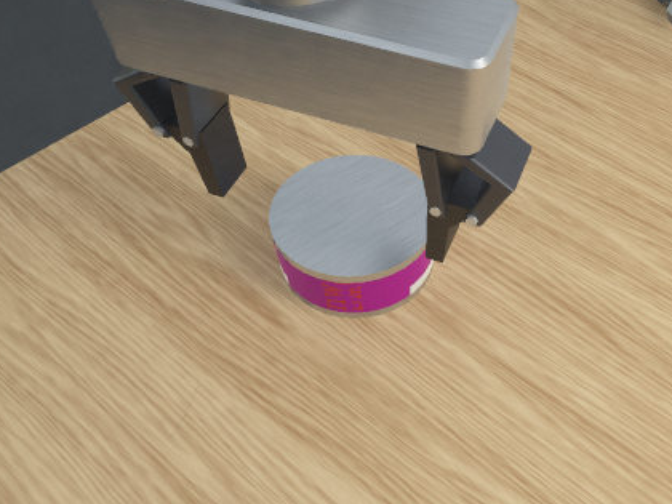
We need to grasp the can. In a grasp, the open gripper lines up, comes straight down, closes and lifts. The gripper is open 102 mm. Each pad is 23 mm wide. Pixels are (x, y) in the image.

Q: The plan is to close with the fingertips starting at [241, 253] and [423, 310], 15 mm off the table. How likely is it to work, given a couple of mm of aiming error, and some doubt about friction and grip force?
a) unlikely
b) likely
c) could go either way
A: c
